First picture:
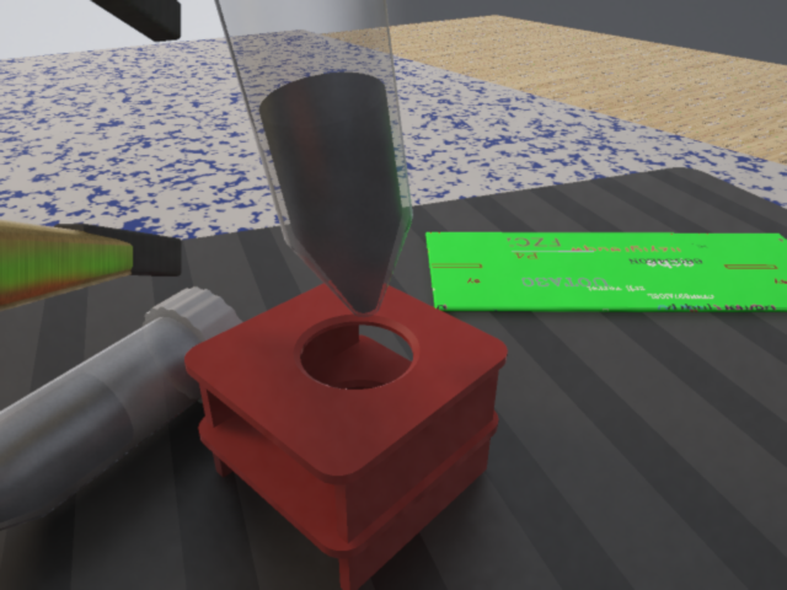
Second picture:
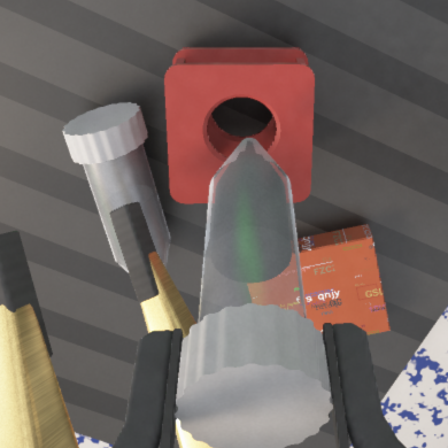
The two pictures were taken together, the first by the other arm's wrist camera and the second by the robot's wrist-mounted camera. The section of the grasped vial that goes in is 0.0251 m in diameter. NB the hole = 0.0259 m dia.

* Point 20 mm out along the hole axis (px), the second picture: (240,155)
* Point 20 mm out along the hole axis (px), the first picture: (355,272)
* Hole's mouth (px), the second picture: (241,130)
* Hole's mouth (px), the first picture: (357,348)
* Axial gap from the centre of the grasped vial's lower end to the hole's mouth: 12 mm
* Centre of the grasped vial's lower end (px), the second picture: (249,145)
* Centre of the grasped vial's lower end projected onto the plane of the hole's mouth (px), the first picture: (366,353)
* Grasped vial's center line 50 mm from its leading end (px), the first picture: (318,81)
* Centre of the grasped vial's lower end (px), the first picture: (365,307)
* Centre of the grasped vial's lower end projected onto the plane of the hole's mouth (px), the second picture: (249,130)

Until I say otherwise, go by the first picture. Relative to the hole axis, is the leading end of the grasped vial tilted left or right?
Right

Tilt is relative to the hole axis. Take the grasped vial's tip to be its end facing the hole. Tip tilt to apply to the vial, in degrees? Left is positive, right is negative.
+8°

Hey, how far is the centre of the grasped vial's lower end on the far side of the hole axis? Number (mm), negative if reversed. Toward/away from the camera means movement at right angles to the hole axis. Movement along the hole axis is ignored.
-2

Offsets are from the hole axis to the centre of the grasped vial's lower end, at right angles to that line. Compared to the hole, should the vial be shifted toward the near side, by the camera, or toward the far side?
Toward the far side, 2 mm.

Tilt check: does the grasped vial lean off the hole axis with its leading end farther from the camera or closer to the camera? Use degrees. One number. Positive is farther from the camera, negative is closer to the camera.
9

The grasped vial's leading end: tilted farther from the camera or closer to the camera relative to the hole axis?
Farther

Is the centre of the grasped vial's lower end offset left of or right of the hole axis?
Right

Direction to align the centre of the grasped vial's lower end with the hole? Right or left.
Left
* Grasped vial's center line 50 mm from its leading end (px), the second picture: (251,264)
